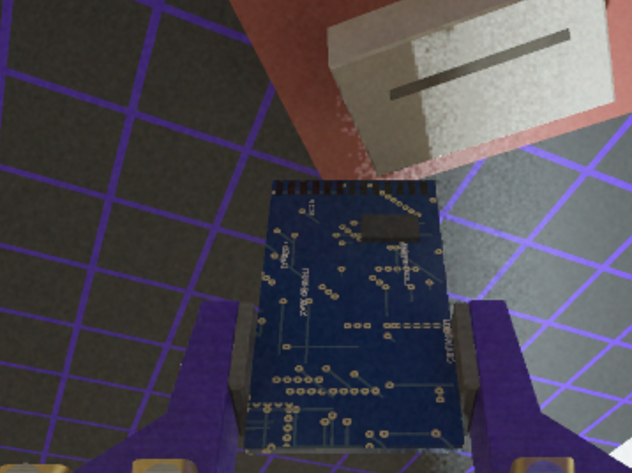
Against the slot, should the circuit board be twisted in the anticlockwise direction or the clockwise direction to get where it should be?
anticlockwise

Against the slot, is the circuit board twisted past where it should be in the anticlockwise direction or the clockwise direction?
clockwise

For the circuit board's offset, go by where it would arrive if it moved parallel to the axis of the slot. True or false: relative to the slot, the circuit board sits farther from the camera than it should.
True

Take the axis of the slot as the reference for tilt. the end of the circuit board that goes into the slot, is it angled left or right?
right

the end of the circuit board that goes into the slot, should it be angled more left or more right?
left

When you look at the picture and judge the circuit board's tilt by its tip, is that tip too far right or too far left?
The tip is too far right.

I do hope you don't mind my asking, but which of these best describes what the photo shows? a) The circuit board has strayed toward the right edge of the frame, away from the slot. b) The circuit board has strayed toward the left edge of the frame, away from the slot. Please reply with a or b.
b

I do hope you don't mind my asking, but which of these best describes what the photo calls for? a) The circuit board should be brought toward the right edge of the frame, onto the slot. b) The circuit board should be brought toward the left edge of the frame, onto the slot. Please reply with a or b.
a

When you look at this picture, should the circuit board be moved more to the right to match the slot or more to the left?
right
